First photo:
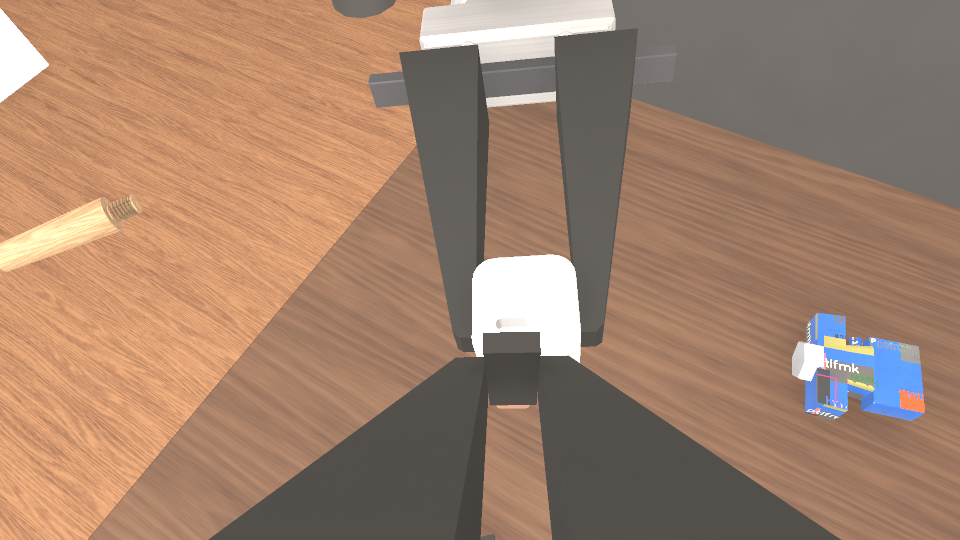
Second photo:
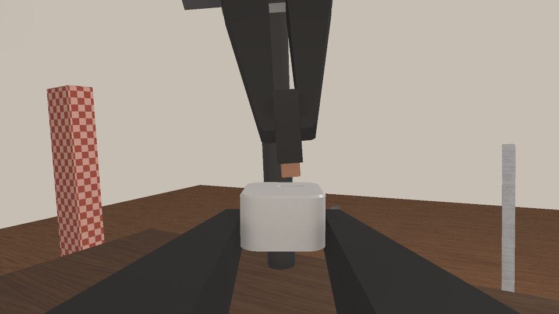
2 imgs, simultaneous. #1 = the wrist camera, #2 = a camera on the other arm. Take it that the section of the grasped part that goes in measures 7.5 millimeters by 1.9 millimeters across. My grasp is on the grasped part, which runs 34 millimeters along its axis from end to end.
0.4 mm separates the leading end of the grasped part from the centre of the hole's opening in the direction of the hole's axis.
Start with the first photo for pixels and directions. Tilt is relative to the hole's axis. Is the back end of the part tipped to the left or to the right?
right
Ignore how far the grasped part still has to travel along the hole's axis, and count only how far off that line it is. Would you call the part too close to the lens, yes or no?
Yes
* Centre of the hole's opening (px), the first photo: x=513, y=322
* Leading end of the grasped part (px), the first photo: x=513, y=404
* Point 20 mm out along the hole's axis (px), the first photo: x=505, y=281
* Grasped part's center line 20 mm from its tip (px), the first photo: x=512, y=371
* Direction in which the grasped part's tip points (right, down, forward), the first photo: [0.05, 0.51, 0.86]
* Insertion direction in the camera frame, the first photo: [0.13, 0.51, 0.85]
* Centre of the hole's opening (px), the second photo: x=291, y=185
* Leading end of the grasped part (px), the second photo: x=291, y=176
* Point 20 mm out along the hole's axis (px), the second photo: x=291, y=126
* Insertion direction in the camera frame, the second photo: [0.00, 1.00, 0.07]
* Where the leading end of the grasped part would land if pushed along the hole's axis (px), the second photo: x=291, y=177
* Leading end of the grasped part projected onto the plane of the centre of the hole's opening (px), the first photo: x=513, y=404
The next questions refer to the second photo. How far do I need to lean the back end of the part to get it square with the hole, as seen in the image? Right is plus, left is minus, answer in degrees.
4.1°
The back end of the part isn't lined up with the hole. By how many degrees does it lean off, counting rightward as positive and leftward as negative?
-4.1°
